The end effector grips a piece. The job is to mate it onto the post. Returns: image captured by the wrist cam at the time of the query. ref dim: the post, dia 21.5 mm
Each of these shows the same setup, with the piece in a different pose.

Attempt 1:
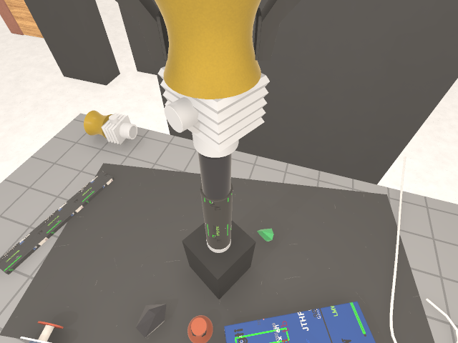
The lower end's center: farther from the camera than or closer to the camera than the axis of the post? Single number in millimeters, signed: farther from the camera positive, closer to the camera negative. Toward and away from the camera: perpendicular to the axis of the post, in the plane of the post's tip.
-2.0
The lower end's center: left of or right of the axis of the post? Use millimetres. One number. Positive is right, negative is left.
1.0
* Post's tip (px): [214, 146]
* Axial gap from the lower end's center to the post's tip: 5.9 mm

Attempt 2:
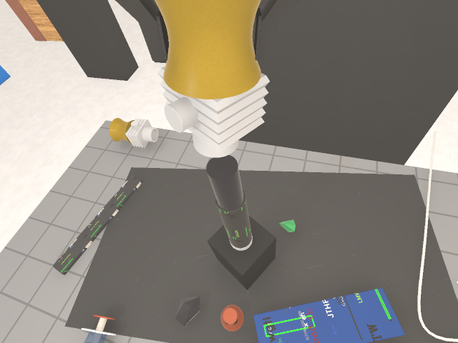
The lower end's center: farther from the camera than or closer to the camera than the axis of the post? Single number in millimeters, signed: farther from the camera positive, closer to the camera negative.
2.0
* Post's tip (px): [221, 166]
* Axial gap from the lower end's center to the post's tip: 22.6 mm

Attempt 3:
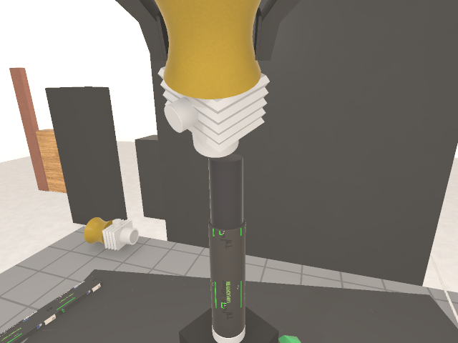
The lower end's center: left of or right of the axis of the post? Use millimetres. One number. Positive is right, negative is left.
-5.7
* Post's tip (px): [225, 157]
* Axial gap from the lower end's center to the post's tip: 9.8 mm

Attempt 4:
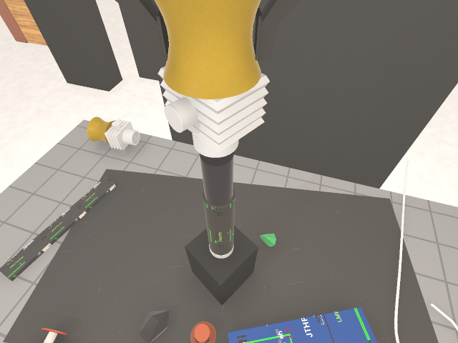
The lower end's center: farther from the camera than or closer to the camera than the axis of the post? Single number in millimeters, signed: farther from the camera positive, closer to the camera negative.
0.0
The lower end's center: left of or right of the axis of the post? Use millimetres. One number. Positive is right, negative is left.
0.0
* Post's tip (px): [216, 153]
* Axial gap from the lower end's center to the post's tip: 9.9 mm

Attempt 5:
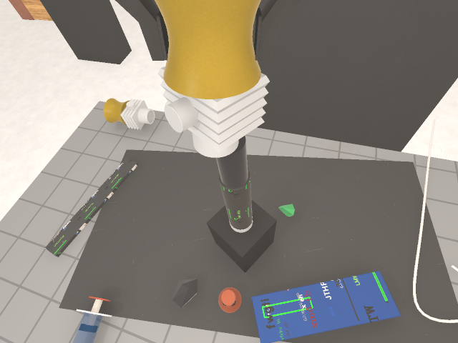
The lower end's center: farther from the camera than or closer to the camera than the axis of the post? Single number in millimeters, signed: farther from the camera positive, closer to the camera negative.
-5.8
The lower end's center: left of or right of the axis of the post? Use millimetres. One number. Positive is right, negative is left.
-8.0
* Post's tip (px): [229, 140]
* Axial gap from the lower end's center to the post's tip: 7.7 mm

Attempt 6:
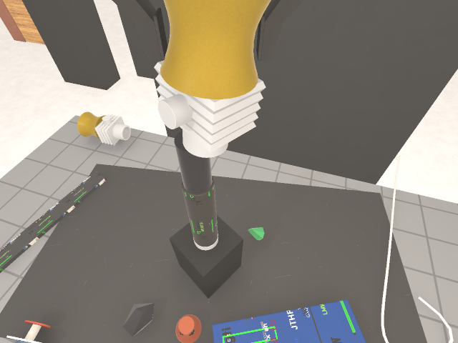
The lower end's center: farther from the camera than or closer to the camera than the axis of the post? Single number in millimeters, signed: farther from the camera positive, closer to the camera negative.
-7.3
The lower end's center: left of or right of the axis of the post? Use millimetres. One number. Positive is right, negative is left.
8.5
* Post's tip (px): [191, 139]
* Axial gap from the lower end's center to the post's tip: 3.2 mm
